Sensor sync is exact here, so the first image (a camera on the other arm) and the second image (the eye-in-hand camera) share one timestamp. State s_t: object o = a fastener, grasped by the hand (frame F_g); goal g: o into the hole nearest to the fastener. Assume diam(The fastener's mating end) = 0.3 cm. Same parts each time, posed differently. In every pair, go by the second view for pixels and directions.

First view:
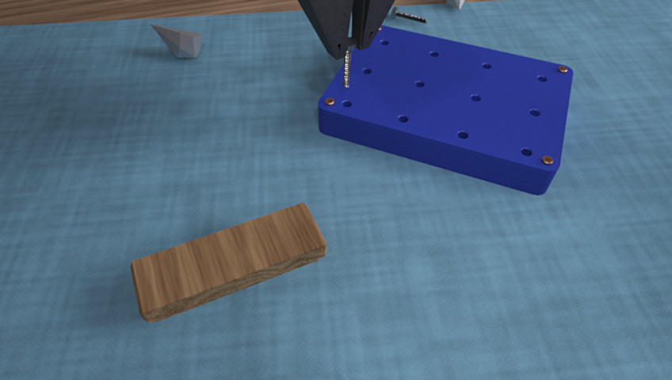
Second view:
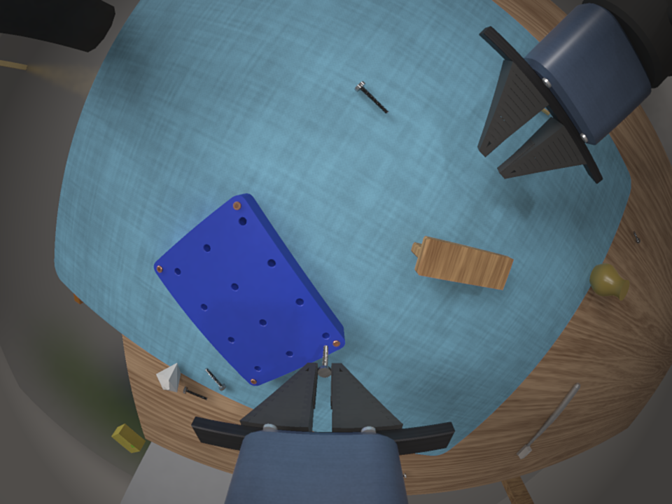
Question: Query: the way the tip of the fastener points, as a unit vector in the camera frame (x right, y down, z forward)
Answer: [0.00, -0.27, 0.96]

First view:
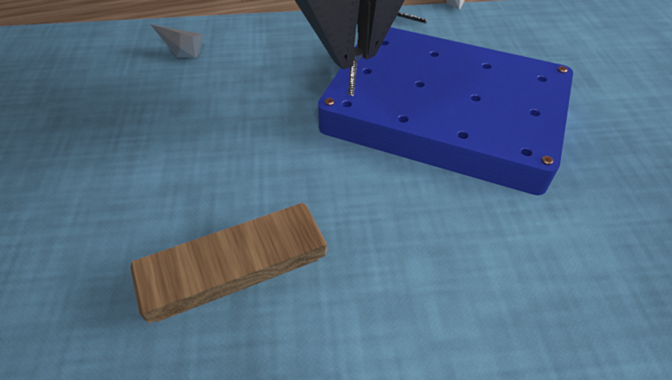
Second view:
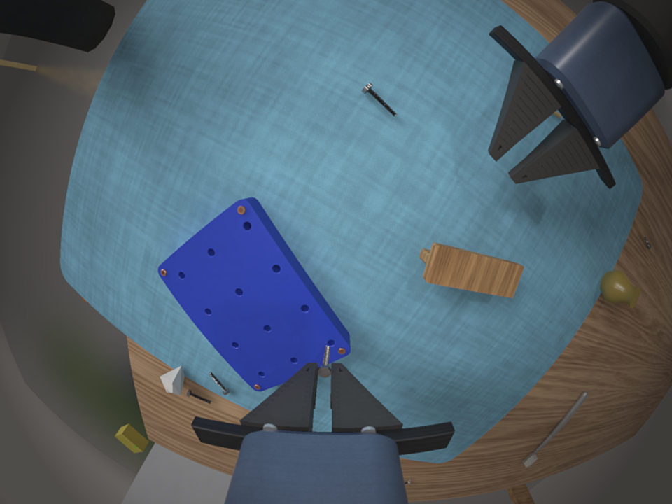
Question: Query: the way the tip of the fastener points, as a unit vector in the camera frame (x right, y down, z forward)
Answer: [0.06, -0.25, 0.97]

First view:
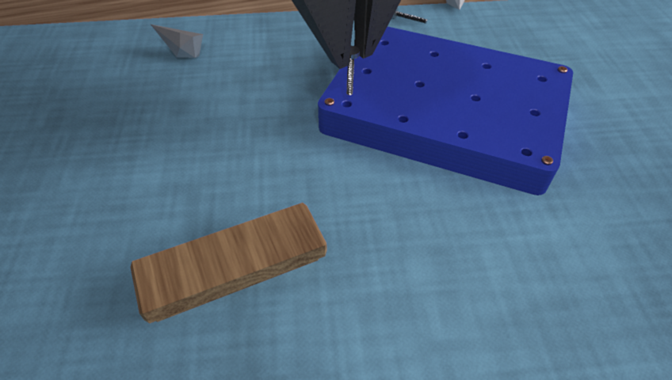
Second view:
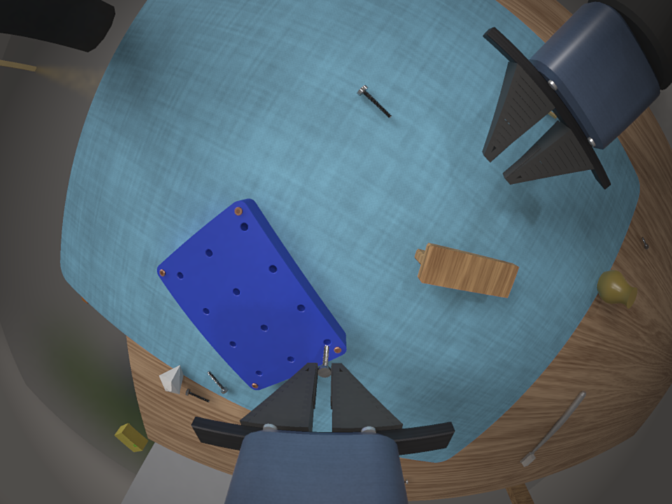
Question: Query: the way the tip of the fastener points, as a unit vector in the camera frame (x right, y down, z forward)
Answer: [0.02, -0.27, 0.96]

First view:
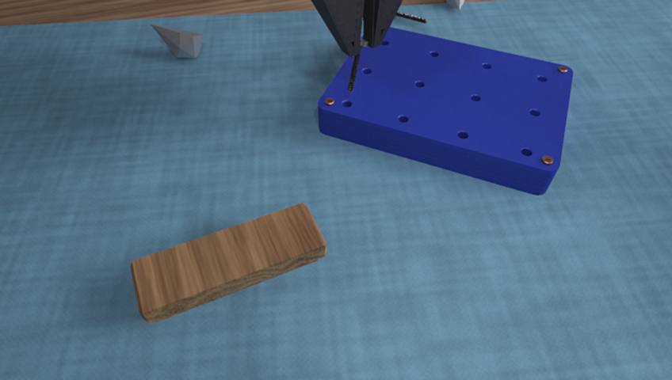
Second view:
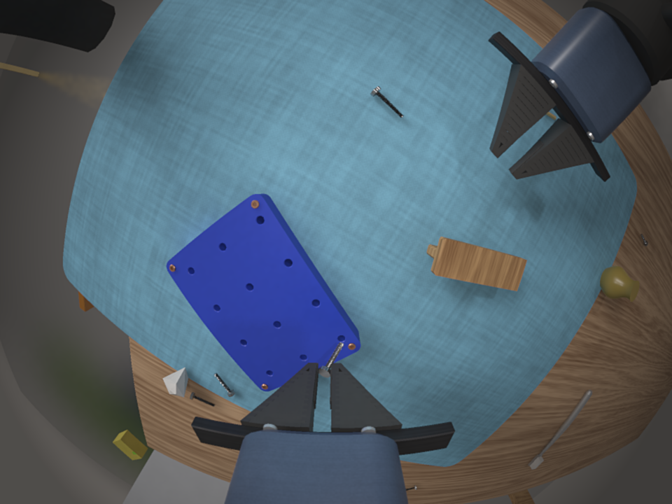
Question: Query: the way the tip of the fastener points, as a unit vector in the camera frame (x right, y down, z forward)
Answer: [0.41, -0.43, 0.81]
